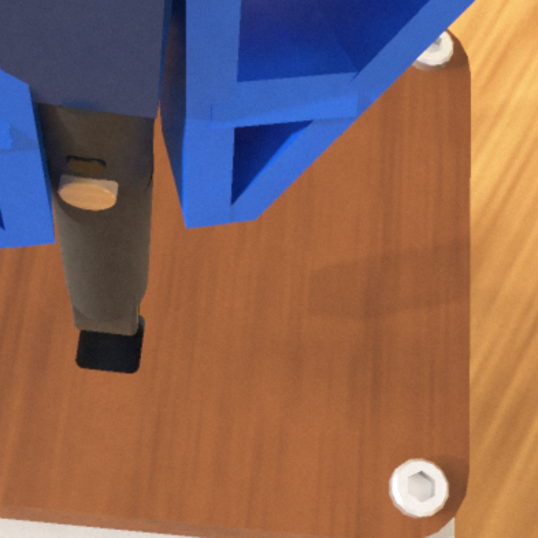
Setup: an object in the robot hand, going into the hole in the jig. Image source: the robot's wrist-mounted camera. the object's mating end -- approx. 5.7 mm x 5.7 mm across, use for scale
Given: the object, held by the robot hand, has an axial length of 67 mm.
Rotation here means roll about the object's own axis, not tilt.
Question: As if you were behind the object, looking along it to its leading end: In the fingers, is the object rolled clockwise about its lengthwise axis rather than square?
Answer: Yes
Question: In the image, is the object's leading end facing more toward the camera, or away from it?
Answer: Away
